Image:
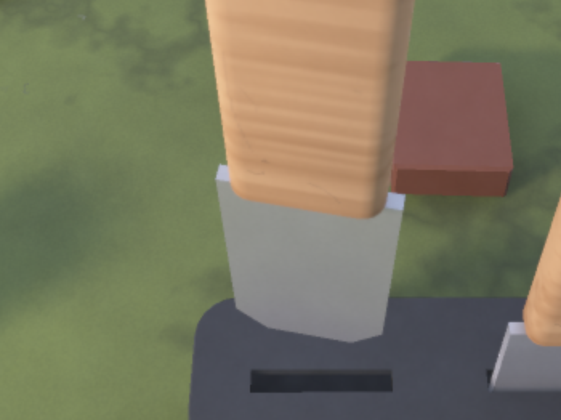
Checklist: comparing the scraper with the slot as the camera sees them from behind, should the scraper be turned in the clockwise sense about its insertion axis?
No
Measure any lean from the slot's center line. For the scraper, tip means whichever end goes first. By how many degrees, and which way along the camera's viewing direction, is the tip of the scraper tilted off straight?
7° away from the camera
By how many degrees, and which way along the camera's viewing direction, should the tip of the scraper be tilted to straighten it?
7° toward the camera
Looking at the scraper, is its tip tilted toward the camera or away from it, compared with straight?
away
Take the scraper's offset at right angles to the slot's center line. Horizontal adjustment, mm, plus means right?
2 mm
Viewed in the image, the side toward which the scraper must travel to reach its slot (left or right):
Right
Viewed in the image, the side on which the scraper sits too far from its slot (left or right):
Left
